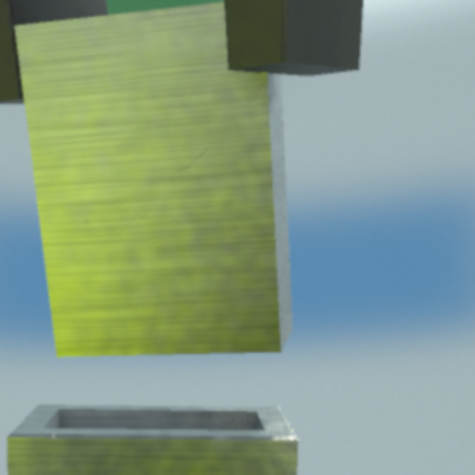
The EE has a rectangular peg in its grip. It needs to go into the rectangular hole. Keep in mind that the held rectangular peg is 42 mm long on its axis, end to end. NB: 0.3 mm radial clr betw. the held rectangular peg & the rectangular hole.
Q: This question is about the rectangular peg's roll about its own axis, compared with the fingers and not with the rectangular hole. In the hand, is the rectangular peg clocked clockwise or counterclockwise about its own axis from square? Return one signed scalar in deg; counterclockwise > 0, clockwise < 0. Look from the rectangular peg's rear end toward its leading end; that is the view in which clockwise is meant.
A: 21
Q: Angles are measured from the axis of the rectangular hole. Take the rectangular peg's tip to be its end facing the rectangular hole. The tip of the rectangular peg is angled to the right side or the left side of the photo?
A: It is angled to the right side.
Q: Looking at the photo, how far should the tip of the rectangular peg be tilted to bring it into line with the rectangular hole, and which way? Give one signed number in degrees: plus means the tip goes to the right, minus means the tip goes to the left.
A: -5°
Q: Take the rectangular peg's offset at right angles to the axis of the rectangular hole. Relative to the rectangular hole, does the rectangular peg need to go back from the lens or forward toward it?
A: Back from the lens, 7 mm.
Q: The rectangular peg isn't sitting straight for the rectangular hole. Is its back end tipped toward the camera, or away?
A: Toward
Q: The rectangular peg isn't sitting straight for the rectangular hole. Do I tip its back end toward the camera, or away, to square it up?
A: Away
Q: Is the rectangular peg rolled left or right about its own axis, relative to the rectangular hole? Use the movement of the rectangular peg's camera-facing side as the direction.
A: Left
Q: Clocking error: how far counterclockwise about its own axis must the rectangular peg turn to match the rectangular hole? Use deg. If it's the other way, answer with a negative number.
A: 13
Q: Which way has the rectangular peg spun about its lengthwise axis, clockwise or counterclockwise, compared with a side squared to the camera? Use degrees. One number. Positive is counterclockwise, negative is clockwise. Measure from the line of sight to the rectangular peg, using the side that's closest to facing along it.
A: -15
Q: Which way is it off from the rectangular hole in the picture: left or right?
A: Right
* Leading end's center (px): (177, 342)
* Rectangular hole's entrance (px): (156, 419)
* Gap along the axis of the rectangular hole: 12 mm
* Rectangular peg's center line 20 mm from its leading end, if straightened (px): (179, 195)
